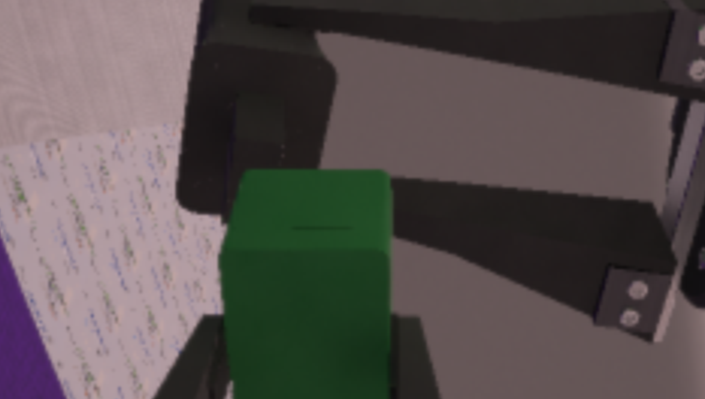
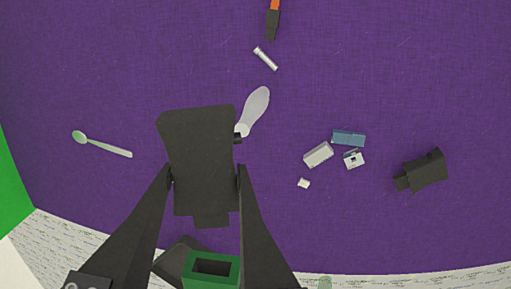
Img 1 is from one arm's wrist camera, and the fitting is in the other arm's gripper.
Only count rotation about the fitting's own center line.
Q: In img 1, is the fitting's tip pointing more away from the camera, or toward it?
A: Toward
